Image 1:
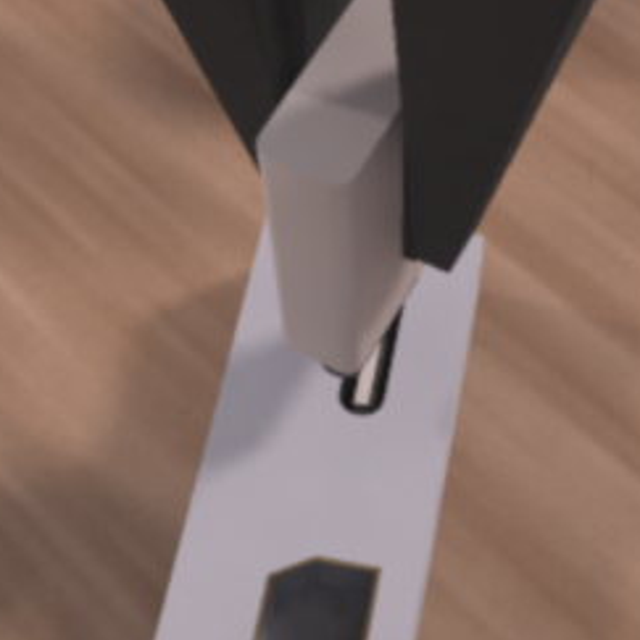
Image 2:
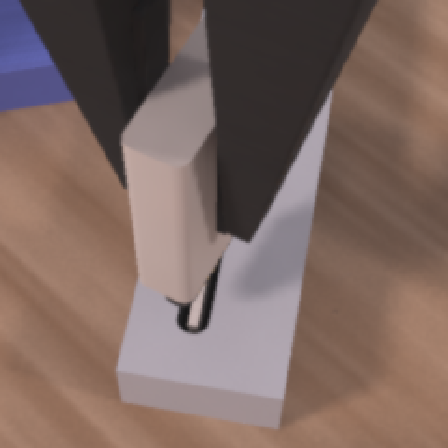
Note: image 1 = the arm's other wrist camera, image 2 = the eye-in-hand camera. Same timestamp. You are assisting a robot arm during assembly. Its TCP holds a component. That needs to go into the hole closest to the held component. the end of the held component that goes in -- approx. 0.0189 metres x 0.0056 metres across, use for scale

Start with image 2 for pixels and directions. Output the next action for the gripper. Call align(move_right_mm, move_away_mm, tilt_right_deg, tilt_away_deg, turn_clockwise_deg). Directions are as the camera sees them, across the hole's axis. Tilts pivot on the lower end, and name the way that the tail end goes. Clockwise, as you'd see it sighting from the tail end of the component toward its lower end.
align(0.0, 0.0, 0, 0, -18)
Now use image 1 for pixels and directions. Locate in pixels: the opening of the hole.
(372, 347)
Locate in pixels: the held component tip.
(370, 315)
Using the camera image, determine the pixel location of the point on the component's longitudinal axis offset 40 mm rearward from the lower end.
(364, 113)
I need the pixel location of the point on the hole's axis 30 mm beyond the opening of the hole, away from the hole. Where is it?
(368, 217)
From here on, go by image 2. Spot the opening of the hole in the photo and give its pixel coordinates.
(200, 286)
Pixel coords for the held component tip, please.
(200, 262)
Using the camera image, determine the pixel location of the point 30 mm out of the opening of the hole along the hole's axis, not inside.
(198, 192)
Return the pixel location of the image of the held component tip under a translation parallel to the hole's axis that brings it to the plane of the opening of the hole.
(200, 286)
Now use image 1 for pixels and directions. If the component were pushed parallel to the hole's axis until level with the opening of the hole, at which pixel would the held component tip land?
(371, 348)
